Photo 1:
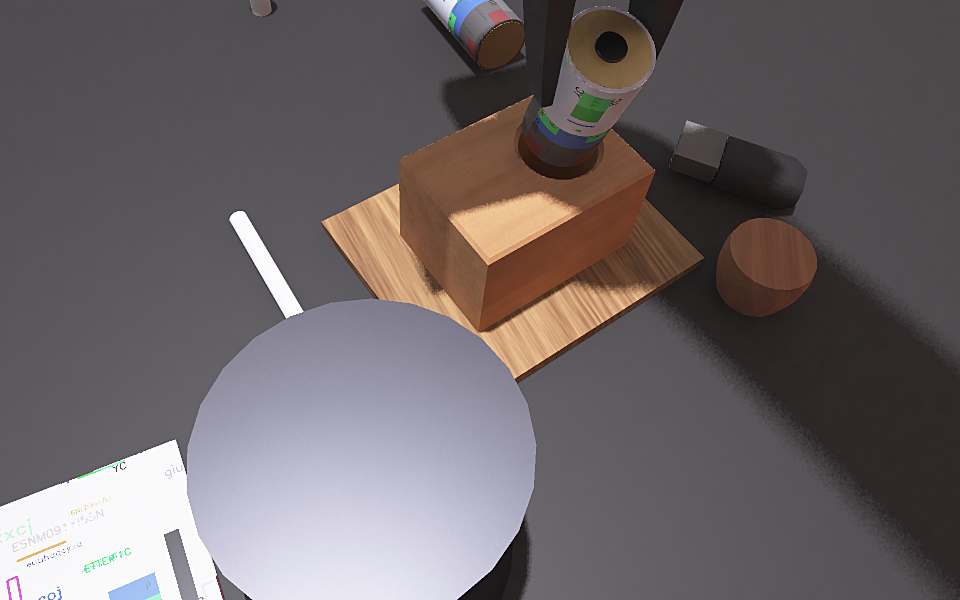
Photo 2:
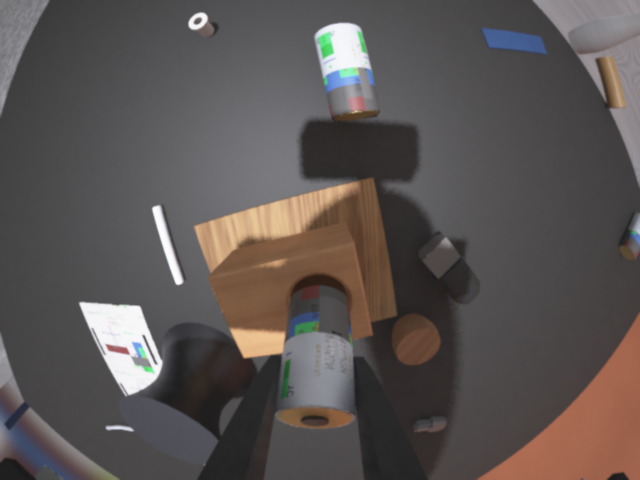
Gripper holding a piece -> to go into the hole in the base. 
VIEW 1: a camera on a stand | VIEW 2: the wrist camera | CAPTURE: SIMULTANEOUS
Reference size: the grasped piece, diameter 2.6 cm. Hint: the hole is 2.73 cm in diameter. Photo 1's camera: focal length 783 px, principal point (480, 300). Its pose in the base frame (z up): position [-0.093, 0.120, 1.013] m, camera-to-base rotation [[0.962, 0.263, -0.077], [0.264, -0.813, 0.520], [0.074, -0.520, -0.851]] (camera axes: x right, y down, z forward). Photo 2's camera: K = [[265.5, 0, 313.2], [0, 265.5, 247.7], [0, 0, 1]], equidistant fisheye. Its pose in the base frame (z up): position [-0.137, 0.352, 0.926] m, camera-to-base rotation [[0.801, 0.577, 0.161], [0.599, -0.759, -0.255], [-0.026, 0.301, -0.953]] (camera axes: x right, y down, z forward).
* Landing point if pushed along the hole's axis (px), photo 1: (557, 141)
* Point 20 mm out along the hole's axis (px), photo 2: (318, 328)
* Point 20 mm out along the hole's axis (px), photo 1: (569, 100)

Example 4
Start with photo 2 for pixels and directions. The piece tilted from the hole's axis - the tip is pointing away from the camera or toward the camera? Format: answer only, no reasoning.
Toward

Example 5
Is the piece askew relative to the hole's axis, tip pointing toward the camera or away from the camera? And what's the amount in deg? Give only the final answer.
Toward, 19°
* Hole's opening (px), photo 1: (559, 144)
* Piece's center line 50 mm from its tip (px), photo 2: (314, 419)
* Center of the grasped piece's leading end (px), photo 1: (560, 130)

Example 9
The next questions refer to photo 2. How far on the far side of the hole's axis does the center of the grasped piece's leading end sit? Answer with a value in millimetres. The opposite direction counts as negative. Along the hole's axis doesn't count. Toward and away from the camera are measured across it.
-1.4

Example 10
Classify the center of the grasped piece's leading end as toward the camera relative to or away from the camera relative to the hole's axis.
Toward
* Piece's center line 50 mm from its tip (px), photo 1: (610, 48)
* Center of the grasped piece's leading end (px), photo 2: (319, 306)
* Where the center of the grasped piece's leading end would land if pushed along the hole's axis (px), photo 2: (319, 300)
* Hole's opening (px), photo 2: (319, 303)
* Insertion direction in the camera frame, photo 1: [-0.07, 0.52, 0.85]
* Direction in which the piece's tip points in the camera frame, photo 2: [0.04, -0.59, 0.81]
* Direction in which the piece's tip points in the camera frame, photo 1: [-0.17, 0.23, 0.96]

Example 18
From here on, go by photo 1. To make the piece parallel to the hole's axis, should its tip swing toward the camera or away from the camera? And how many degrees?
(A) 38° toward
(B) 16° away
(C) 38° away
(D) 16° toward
D

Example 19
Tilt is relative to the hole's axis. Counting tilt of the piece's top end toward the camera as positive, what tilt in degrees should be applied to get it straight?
-16°
